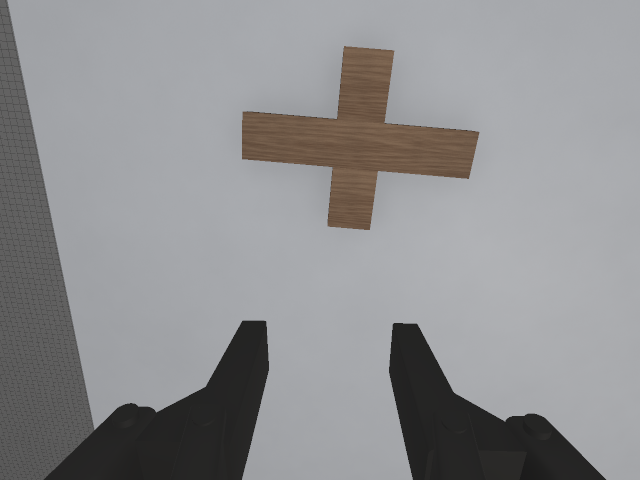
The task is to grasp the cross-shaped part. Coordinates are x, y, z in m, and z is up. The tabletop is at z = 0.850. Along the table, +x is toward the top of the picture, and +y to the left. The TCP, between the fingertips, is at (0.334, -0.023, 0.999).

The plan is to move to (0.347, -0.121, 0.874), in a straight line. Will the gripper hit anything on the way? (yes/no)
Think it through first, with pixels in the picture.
Path of the gripper's tip: (328, 347) to (495, 202)
Height above the table: 0.149 m to 0.024 m
Nothing is in the way.
Answer: no

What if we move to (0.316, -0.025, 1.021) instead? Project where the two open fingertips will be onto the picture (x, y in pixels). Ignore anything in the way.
(267, 461) and (410, 465)

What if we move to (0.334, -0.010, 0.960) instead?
(253, 284) and (343, 286)
